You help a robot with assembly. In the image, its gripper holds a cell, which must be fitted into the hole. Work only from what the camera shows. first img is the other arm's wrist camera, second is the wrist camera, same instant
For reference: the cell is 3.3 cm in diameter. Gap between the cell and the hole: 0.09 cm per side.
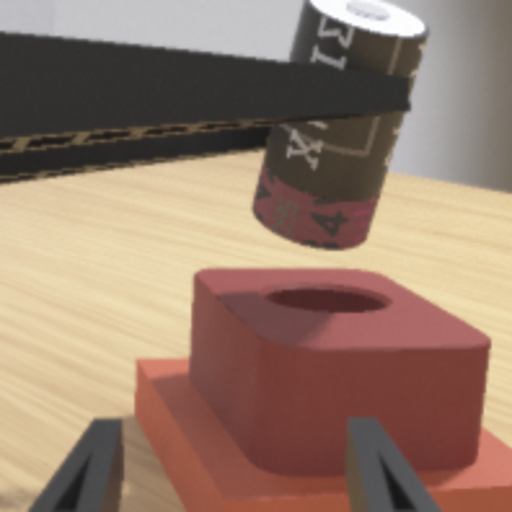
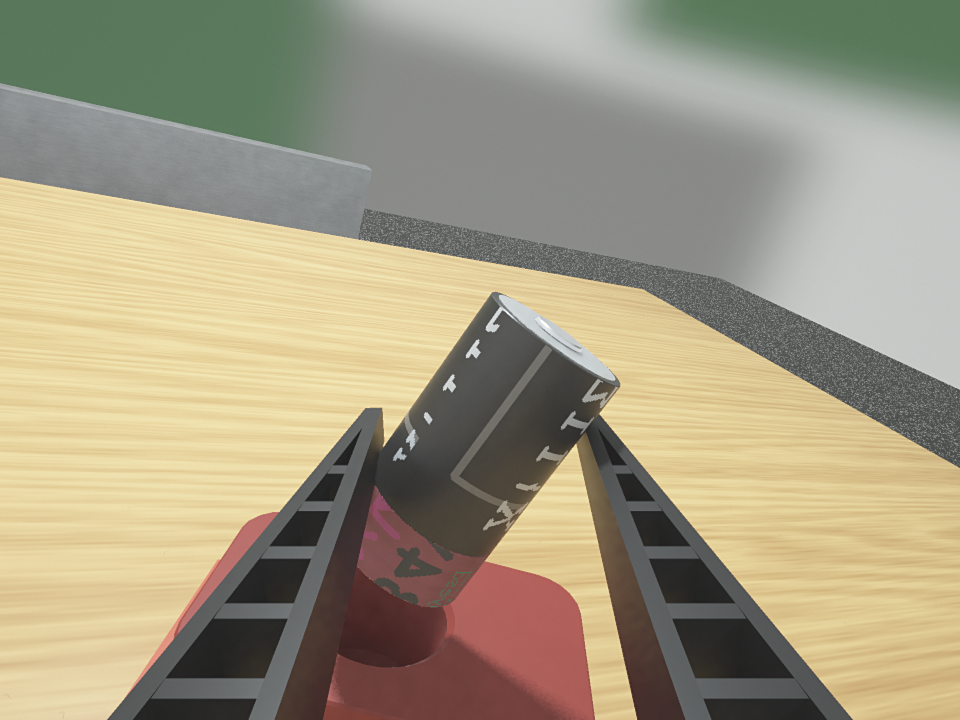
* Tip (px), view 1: (309, 220)
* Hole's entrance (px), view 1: (325, 296)
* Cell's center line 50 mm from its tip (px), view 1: (356, 52)
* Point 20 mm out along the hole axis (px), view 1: (330, 226)
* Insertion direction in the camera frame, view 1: [-0.06, 0.97, 0.25]
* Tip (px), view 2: (398, 552)
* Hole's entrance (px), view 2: (380, 607)
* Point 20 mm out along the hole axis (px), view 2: (398, 540)
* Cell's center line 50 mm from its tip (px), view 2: (526, 378)
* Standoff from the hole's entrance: 21.5 mm
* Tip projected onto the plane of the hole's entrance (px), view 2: (378, 626)
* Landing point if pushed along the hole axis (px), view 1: (304, 297)
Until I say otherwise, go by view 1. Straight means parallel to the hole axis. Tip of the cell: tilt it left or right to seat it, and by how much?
Right by 10.7°
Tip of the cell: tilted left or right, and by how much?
Left by 10.7°
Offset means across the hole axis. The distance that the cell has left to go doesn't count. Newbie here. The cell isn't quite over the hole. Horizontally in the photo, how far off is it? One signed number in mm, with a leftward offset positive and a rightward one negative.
+5.8 mm
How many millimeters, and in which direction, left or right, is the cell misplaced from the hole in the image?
5.8 mm, left
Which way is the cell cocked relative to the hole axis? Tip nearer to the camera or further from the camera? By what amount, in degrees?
Further, 17.1°
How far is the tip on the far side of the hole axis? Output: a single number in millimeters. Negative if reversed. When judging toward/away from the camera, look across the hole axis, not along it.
-2.8
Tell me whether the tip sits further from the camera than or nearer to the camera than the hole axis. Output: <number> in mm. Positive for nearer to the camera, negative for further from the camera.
2.8
